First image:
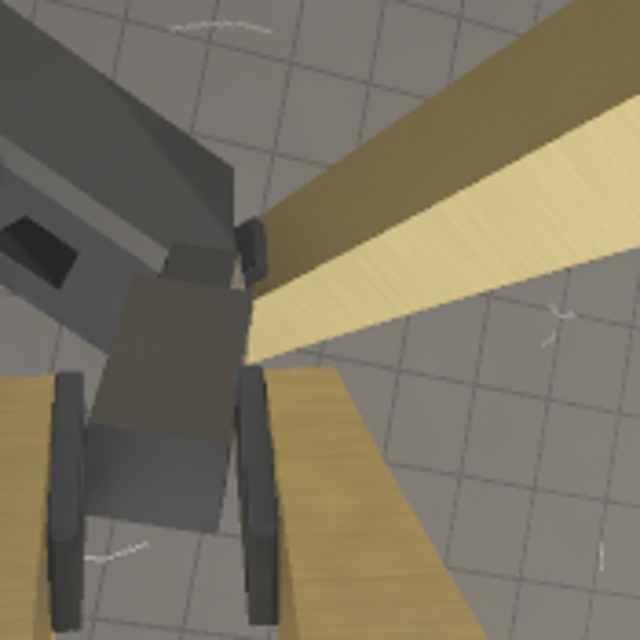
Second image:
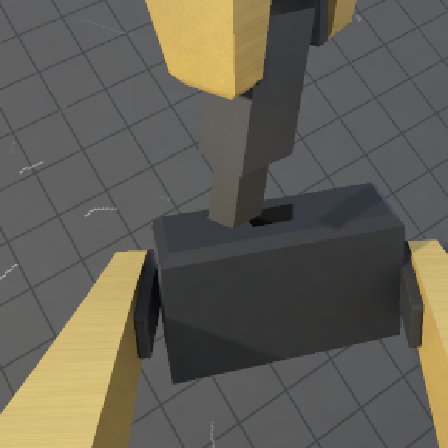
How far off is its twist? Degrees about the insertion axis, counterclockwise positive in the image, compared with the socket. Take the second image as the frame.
+35
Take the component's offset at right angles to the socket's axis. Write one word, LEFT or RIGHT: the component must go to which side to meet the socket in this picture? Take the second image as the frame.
RIGHT
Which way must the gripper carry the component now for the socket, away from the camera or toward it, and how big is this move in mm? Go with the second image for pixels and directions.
Away from the camera, 16.5 mm.
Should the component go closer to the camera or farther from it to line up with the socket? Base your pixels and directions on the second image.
Farther
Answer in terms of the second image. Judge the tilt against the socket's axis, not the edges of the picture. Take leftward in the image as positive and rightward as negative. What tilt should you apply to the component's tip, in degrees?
-9°
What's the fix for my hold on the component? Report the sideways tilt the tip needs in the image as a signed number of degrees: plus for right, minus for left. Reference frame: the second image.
9°
